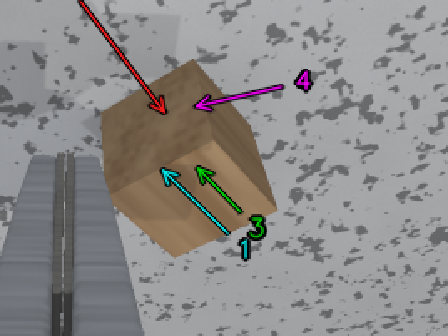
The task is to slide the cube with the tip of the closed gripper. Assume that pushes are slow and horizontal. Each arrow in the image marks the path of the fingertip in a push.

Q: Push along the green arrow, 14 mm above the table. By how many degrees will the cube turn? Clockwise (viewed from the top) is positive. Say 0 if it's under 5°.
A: 0
